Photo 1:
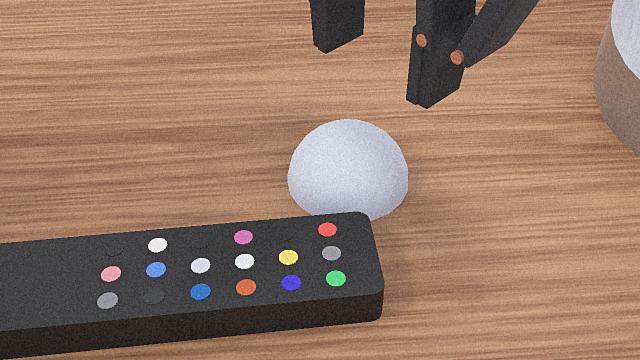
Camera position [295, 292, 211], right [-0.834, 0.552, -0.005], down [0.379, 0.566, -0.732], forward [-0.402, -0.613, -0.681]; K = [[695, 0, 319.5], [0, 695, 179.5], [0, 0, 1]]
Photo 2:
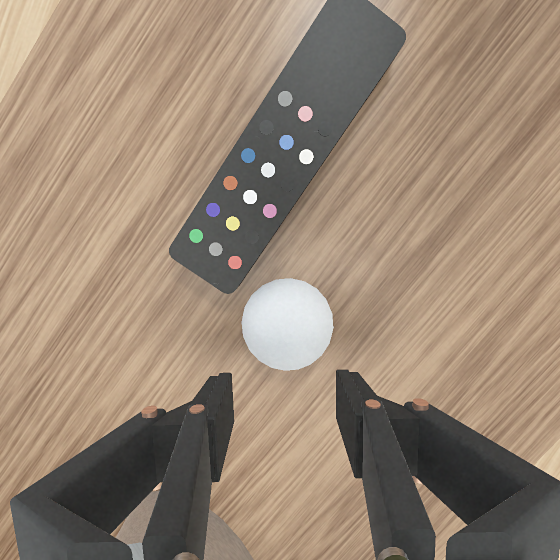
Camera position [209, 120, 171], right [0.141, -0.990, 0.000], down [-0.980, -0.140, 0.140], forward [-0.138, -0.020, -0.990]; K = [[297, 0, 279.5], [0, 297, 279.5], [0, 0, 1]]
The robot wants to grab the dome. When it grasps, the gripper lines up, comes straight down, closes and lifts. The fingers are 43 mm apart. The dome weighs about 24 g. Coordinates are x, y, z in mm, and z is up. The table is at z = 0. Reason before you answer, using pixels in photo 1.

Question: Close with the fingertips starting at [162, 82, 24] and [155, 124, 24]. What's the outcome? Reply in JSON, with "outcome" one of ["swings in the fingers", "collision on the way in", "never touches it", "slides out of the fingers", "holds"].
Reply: Open fingertips: [309, 107] and [380, 152]
Their height above the table: 24 mm
Way in: clear.
The fingers overlap it by 3 mm from their tips.
They meet a corner or a slope.
That's too steep for friction to hold.
Answer: {"outcome": "slides out of the fingers"}
